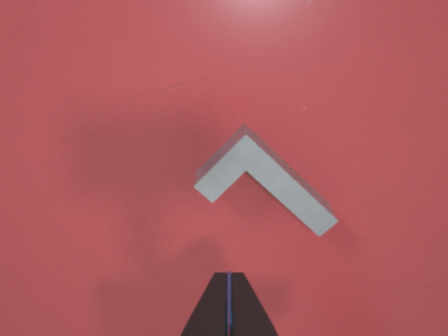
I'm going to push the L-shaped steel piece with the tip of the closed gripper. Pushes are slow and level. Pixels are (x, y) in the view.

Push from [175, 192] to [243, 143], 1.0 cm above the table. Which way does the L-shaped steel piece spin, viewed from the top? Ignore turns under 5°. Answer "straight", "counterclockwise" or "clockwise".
clockwise
